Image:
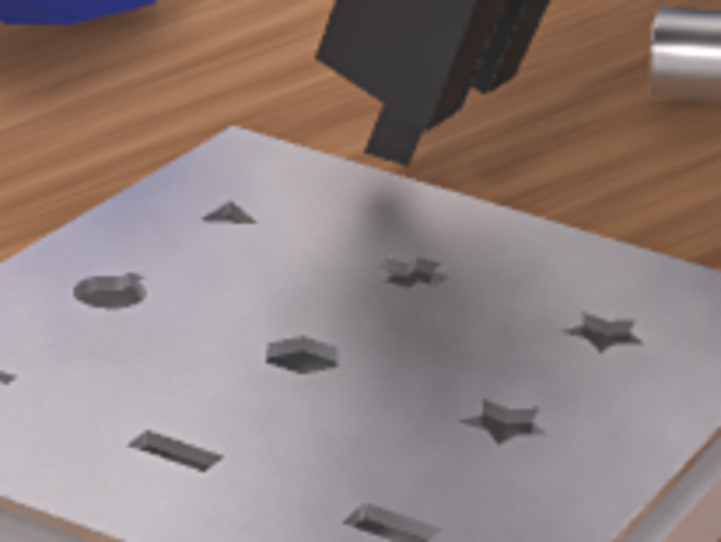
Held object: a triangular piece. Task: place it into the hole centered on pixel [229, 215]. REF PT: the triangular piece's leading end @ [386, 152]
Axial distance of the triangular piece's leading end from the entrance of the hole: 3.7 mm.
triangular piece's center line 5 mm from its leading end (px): [396, 127]
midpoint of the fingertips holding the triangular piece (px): [417, 67]
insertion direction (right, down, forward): [-0.10, 0.84, 0.54]
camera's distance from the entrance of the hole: 40.4 cm
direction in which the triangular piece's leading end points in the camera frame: [-0.38, 0.71, 0.60]
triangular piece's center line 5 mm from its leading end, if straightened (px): [388, 123]
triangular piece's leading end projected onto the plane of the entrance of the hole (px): [384, 174]
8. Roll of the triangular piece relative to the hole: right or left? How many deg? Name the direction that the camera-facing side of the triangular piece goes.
Can't tell exactly from this view: probably between 7° left and 28° right. A closer look or another angle would help.
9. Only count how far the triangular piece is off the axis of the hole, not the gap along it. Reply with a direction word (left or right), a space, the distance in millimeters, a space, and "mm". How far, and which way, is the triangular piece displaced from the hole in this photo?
right 24 mm
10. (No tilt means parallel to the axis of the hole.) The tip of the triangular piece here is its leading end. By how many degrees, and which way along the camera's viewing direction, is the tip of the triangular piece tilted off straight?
8° away from the camera
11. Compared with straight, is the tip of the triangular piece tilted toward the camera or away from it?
The tip is tilted 8° away from the camera.
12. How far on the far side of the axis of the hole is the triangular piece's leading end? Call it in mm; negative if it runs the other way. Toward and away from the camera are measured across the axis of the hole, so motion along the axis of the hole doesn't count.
19
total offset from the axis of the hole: 31 mm
